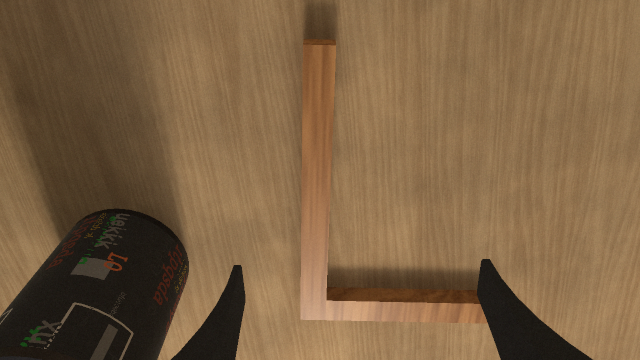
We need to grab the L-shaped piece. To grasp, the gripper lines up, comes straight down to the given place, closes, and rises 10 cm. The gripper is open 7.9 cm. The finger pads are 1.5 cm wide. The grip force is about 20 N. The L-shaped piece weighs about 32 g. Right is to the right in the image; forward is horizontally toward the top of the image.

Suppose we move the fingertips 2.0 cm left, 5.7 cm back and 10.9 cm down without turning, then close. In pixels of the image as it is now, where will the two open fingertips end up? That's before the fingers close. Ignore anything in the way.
(241, 241) and (377, 237)

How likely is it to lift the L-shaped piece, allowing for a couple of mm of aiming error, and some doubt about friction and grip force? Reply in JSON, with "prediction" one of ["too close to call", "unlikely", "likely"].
{"prediction": "likely"}
